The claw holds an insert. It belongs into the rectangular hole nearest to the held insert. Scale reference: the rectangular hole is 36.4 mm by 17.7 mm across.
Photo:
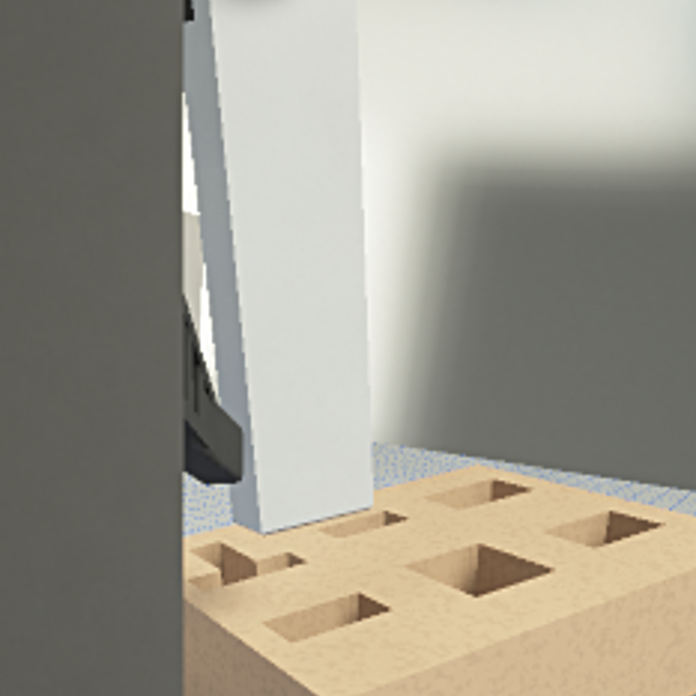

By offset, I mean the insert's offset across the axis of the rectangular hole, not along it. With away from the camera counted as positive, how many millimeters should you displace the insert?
4 mm

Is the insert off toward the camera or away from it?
toward

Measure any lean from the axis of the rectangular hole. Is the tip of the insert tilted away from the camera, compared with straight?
No

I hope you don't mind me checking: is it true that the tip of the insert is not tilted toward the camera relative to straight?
No

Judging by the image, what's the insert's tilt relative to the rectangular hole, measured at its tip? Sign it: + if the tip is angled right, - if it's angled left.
2°

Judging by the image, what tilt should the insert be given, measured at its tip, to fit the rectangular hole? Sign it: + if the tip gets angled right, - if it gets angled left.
-2°

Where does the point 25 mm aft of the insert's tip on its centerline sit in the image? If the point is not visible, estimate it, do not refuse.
(296, 426)

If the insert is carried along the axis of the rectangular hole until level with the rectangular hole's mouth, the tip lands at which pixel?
(308, 622)

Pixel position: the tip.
(303, 517)

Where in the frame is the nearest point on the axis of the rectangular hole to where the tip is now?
(323, 512)

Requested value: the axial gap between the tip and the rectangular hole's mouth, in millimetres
32

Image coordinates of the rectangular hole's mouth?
(327, 616)

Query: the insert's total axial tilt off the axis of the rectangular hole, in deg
3
